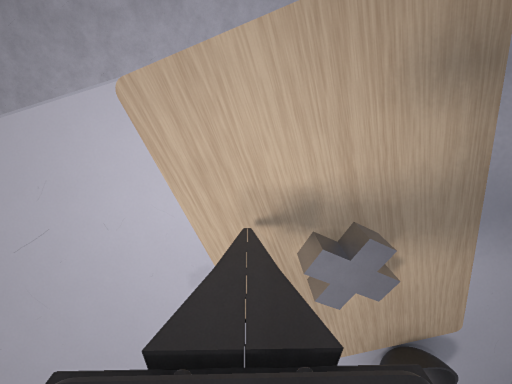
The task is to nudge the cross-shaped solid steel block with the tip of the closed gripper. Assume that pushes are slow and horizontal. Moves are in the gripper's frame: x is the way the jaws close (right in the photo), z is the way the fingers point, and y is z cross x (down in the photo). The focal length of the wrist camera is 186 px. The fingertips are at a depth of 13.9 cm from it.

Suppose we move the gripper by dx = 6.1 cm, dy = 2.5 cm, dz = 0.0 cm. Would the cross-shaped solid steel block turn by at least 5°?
No.

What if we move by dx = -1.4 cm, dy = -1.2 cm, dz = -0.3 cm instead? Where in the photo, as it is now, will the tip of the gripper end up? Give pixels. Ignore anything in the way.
(227, 218)
